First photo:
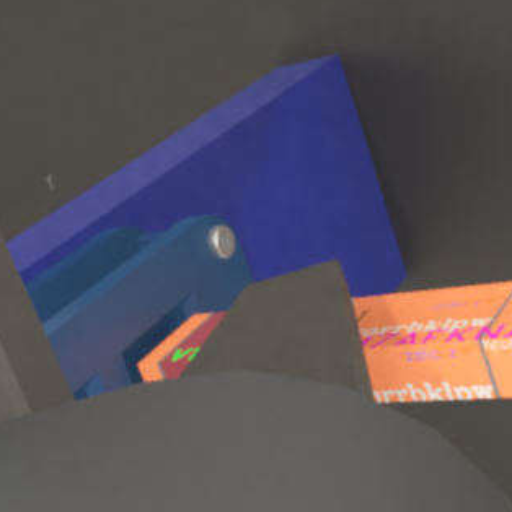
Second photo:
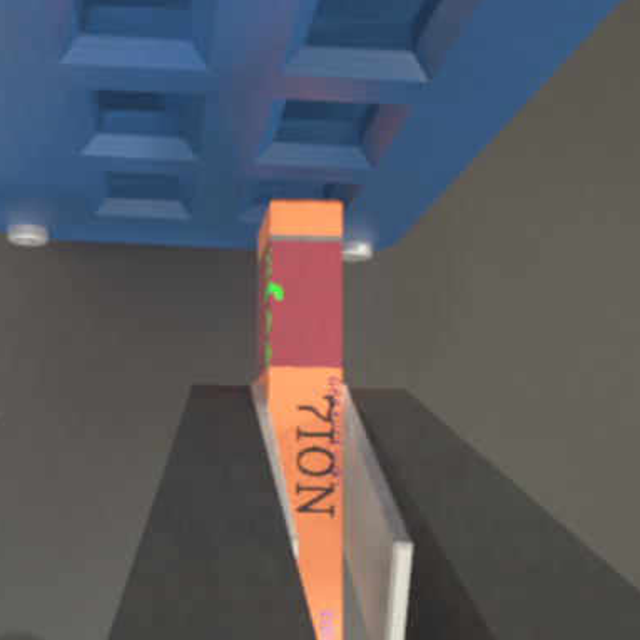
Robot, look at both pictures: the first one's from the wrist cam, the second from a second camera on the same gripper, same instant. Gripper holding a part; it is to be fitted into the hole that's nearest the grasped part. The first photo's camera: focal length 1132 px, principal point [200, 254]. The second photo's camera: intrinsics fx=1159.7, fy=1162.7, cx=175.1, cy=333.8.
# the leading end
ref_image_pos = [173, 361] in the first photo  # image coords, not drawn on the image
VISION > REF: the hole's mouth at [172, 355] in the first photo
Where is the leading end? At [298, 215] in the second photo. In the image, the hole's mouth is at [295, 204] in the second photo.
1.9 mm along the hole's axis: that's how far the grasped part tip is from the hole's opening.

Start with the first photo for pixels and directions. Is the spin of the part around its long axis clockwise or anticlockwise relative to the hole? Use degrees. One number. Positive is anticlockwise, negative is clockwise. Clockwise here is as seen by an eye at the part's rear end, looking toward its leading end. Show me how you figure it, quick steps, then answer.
Across its leading end, its midline runs from [165, 342] to [181, 381]
Matched to the hole, that would run from [165, 342] to [181, 381]
So it's rolled about 0°
Answer: 0

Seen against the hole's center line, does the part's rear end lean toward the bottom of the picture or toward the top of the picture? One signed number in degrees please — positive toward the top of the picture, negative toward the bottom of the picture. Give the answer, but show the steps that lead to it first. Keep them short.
Leading end at [173, 361]
50 mm back along its center line: [476, 339]
If it were straight, that would be at [478, 349]
The difference has a component of 9.3 px toward the top of the picture
At about 7.93 px/mm, that's 9.3 / 7.93 = 1.2 mm
Its rear end leans asin(1.2 / 50) = 1° that way, so its leading end points toward the bottom of the picture
Answer: 1

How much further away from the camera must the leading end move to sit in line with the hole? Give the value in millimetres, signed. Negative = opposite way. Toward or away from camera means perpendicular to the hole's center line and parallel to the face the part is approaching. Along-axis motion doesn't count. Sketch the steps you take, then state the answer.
The first photo: leading end at [173, 361], hole at [172, 355]
The second photo: leading end at [298, 215], hole at [295, 204]
Let g be the gap along the axis, d the offset away from the first photo's camera, and s the offset downward in the first photo
s ≈ 0.9 mm
In the first photo it looks 0.2 mm out along the axis: 0.77 g + 0.64 d = 0.2
In the second photo it looks 1.3 mm out along the axis: 0.97 g + 0.21 d - 0.14 s = 1.3
Solving: g = 1.9 mm, d = -2.0 mm
Answer: 2.0

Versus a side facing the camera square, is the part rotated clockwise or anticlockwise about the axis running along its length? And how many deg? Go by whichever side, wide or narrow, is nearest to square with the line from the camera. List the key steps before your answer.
Across its leading end, its midline runs from [165, 342] to [181, 381]
Square to the camera, that would run from [171, 339] to [175, 384]
So it's rolled about 27° anticlockwise
Answer: 27° anticlockwise

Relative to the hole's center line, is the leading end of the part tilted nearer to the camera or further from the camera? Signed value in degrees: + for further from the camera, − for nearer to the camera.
1

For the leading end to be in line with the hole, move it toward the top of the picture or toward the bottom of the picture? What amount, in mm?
0.9 mm up

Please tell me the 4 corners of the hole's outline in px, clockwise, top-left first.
[131, 357], [190, 306], [208, 354], [152, 408]

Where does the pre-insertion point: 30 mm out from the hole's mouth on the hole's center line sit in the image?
[337, 348]

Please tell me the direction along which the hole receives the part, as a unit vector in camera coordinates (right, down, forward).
[-0.79, 0.09, 0.61]

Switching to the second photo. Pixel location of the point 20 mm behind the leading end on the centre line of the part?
[296, 385]

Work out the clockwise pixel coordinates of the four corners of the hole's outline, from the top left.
[264, 183], [343, 187], [322, 222], [252, 219]

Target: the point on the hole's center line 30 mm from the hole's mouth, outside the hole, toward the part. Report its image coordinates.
[286, 457]

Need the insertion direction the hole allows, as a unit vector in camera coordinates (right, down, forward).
[0.05, -0.99, 0.14]

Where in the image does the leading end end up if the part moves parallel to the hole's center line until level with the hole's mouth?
[298, 199]

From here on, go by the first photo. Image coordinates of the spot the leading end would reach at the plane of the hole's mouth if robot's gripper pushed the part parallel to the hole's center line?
[164, 362]

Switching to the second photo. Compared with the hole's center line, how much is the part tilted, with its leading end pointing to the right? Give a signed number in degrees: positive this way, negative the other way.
-1

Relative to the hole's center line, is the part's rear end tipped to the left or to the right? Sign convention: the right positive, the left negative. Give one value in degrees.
1
